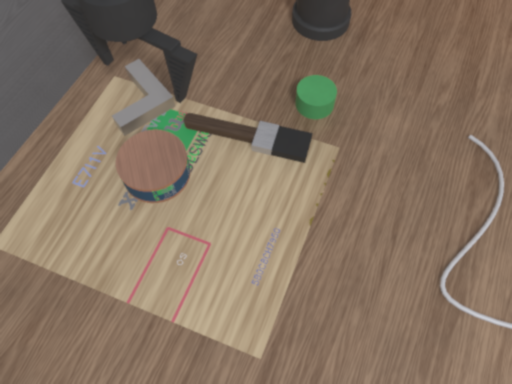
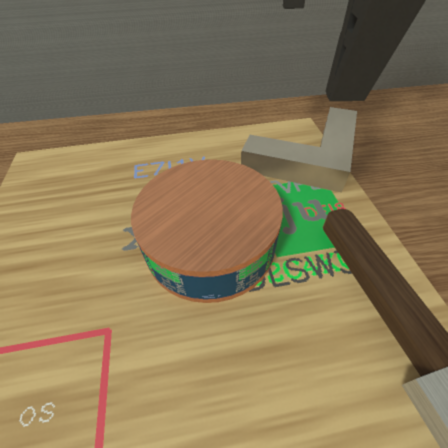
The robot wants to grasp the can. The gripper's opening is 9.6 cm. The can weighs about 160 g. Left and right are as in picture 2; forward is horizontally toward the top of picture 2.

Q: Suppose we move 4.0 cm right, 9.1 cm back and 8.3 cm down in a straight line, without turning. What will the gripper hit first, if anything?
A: Nothing
